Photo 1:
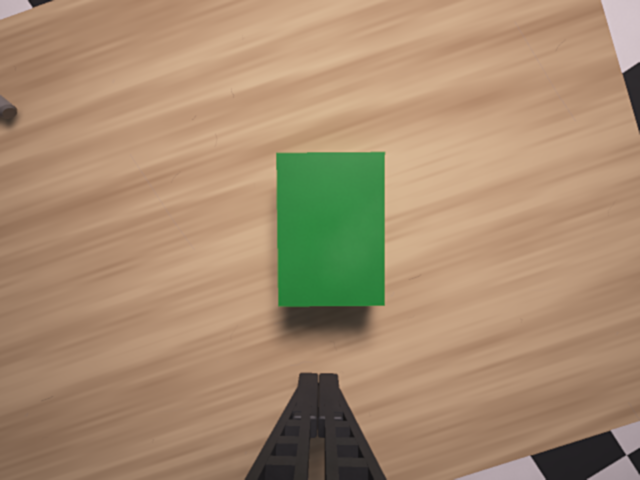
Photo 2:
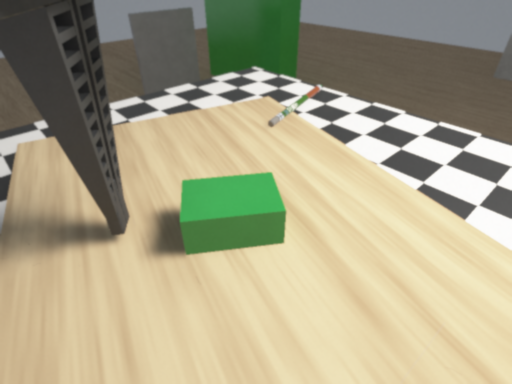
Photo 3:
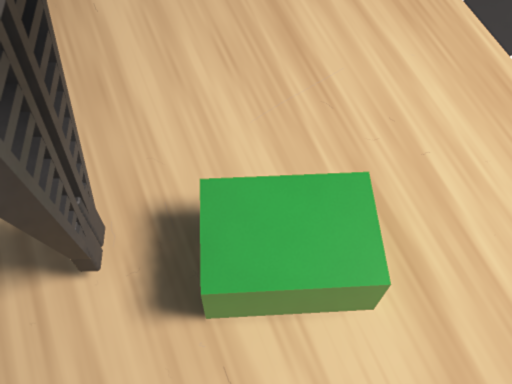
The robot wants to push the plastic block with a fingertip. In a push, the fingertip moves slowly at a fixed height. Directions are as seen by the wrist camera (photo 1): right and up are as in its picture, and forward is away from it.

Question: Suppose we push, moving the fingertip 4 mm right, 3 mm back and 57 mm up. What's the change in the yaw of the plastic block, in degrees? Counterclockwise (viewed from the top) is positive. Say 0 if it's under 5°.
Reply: 0

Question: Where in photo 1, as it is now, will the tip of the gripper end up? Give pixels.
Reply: (327, 257)

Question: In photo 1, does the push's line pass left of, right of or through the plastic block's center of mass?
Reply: Through it

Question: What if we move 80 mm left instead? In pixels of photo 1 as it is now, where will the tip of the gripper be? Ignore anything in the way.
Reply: (144, 380)
